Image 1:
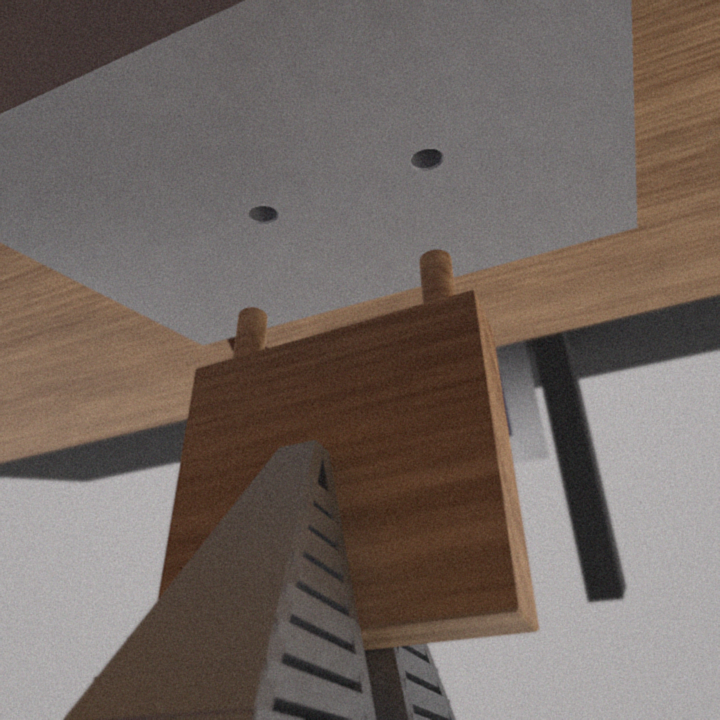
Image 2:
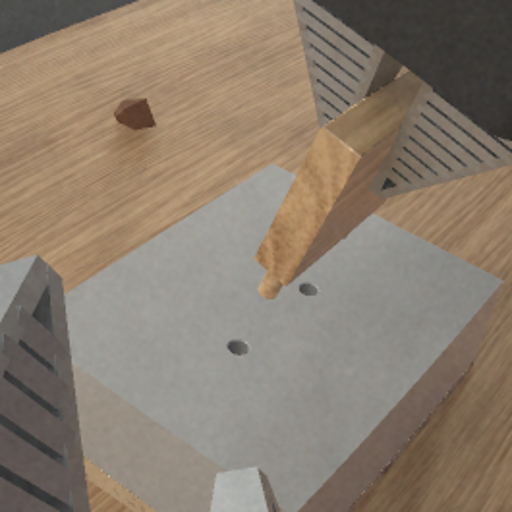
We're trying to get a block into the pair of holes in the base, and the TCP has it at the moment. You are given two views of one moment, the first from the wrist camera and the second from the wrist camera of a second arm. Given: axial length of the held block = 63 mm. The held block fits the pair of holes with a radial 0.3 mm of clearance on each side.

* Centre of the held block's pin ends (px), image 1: (339, 287)
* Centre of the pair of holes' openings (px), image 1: (341, 188)
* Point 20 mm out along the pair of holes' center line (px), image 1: (350, 273)
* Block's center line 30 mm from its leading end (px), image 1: (337, 426)
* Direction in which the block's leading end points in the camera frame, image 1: [-0.01, -0.82, 0.58]
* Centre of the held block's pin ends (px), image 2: (304, 261)
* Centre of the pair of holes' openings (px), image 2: (275, 316)
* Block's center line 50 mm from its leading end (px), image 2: (374, 140)
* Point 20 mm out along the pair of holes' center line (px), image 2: (284, 267)
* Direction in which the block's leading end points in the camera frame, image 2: [-0.28, 0.63, 0.72]
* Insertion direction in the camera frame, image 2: [-0.08, 0.79, 0.61]
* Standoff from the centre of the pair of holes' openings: 26 mm
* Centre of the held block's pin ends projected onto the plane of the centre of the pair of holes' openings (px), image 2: (291, 326)
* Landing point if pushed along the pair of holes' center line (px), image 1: (327, 172)

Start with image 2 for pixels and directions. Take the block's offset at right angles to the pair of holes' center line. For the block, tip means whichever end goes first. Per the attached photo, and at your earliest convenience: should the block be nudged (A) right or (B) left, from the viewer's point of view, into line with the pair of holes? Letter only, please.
B

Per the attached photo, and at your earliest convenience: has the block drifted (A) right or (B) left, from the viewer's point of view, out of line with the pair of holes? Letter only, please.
A

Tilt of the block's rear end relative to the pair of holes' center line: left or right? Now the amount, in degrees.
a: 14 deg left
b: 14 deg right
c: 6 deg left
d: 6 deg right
b

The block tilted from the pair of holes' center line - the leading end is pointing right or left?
Left

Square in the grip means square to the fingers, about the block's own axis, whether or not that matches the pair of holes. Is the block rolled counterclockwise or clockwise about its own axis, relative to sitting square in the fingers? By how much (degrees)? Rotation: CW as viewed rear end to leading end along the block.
Counterclockwise, 1 deg

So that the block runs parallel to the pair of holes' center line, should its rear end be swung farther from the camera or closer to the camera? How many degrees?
Farther, 9 deg

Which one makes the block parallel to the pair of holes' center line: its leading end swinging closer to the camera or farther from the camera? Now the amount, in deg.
Closer, 9 deg

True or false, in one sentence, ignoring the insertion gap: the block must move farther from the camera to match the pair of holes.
True, it must move farther from the camera.

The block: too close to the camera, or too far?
Too close

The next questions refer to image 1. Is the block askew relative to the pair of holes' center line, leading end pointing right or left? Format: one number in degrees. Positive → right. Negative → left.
5

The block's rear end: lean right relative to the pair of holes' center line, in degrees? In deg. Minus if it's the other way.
-5

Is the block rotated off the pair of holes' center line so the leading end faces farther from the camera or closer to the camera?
Farther
